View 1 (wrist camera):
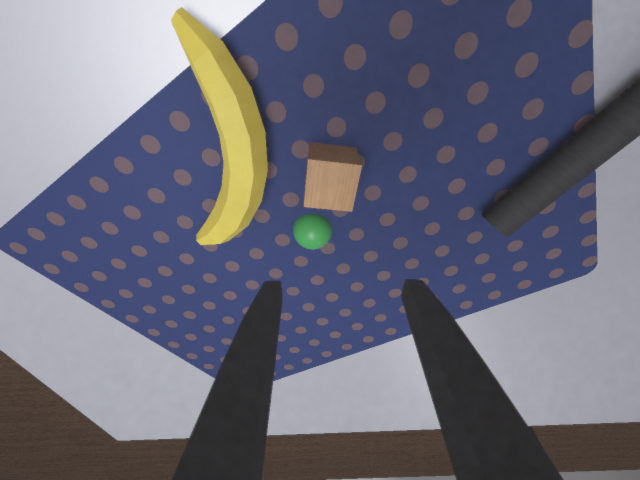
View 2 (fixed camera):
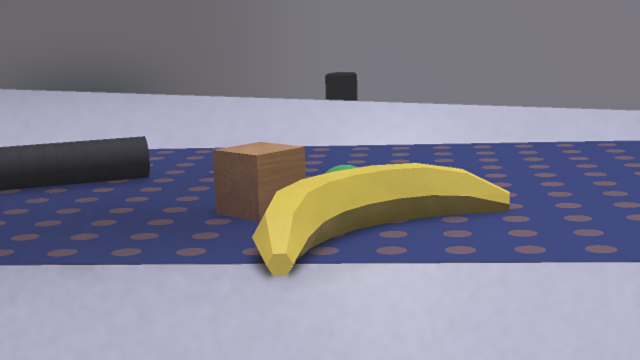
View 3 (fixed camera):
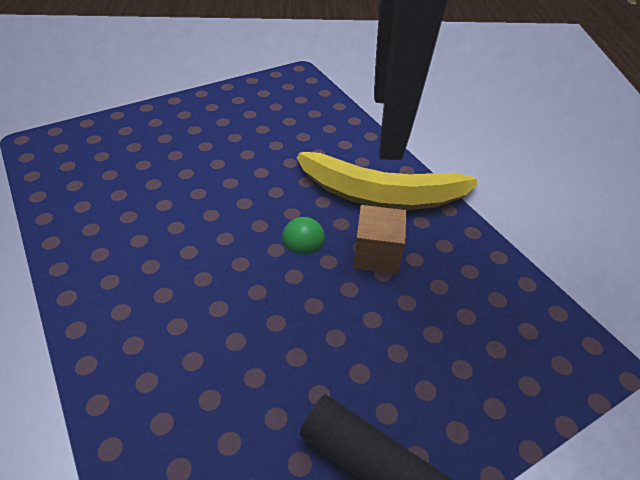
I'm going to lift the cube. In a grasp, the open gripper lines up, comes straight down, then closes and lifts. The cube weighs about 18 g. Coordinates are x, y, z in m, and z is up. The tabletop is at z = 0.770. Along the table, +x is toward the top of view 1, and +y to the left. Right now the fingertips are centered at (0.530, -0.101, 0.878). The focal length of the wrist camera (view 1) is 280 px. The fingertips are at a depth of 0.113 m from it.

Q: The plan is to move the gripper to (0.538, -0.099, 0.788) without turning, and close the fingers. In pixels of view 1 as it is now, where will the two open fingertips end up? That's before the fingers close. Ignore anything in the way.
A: (291, 176) and (367, 176)

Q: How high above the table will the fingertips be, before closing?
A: 0.018 m

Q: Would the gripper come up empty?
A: No

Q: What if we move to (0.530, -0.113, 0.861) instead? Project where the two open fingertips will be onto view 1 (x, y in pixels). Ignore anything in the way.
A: (312, 260) and (420, 259)

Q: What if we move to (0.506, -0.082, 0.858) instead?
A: (252, 291) and (348, 290)
